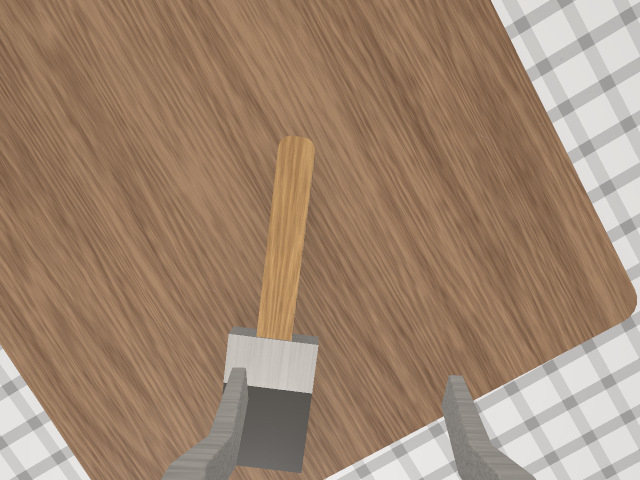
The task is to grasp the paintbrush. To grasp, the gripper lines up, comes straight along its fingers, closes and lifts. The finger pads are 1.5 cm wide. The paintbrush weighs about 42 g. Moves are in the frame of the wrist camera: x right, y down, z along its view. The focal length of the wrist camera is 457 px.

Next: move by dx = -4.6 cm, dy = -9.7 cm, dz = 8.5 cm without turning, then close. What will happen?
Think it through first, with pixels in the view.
Open fingertips: (181, 133) and (305, 138)
Their height above the table: 0.7 cm
Way in: a finger hits the paintbrush at (305, 157).
Answer: A finger hits the paintbrush on the way in.

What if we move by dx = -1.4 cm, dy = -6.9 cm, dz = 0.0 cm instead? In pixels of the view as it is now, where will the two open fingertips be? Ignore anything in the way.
(203, 160) and (400, 168)

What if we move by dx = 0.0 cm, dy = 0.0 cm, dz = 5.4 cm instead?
(267, 344) and (410, 349)

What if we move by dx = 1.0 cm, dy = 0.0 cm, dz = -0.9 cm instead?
(276, 394) and (487, 401)

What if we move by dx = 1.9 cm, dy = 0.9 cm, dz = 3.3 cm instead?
(311, 381) and (471, 387)

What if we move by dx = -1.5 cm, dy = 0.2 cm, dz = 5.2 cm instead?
(230, 349) and (375, 354)

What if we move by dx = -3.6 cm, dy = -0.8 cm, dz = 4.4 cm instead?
(175, 330) and (326, 336)
